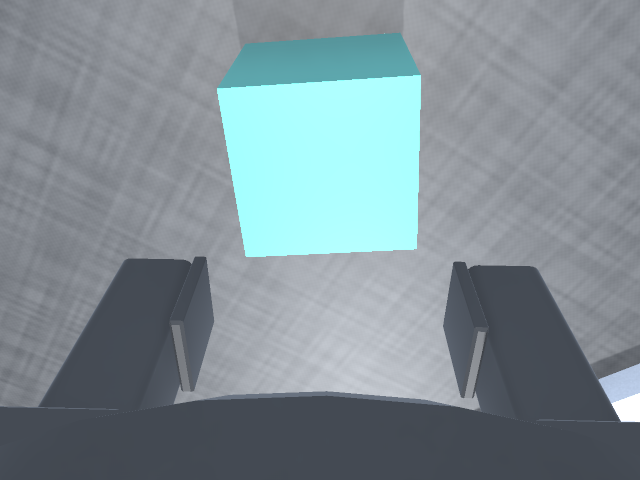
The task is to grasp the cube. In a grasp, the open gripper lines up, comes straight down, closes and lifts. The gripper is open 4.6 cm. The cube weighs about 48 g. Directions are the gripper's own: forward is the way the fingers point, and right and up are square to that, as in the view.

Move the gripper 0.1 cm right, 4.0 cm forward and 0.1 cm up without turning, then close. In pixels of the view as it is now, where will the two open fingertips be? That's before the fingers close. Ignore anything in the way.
(245, 191) and (426, 194)

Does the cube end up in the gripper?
Yes

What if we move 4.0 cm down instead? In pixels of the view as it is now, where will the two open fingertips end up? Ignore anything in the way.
(228, 427) and (425, 432)
